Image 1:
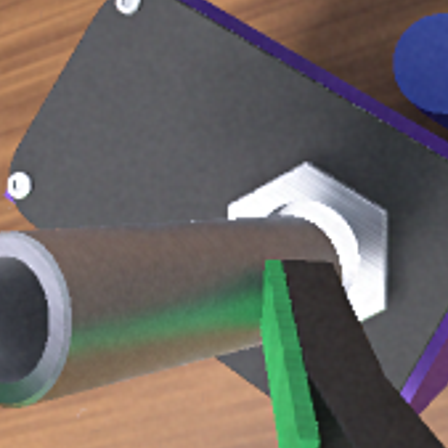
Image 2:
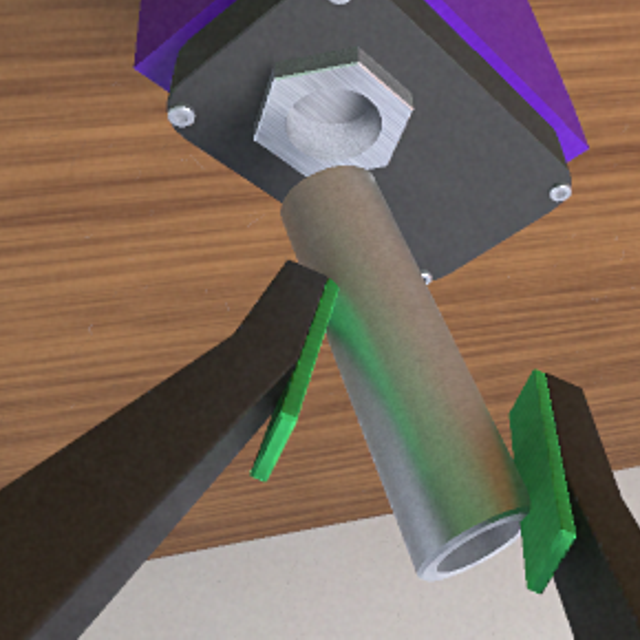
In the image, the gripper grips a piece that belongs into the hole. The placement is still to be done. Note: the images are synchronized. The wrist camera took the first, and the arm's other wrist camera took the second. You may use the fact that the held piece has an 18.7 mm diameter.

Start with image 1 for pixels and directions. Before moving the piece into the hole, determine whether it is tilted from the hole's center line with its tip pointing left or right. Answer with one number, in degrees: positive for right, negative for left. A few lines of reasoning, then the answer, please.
Tip at (291, 273)
50 mm back along its center line: (93, 304)
If it were straight, that would be at (213, 319)
The difference has a component of 126.9 px left
At about 7.98 px/mm, that's 126.9 / 7.98 = 15.9 mm
Its back end leans asin(15.9 / 50) = 19° that way, so its tip points right
Final answer: +19
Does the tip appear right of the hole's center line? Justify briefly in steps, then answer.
Tip at (291, 273), hole at (304, 255)
Gap along the axis ≈ 22.7 mm
Pushed straight in, it lands at (313, 260)
Its miss has a component of 8.6 px right
Scale that way ≈ 5.37 px/mm
Offset = 8.6 / 5.37 = 1.6 mm
Final answer: yes
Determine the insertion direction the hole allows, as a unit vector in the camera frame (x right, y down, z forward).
[0.28, 0.18, 0.94]
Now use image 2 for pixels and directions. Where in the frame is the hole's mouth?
(334, 125)
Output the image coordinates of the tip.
(329, 200)
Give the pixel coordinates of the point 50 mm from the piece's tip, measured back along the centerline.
(436, 446)
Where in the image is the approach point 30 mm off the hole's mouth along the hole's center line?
(337, 233)
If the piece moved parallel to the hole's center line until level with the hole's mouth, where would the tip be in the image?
(327, 121)
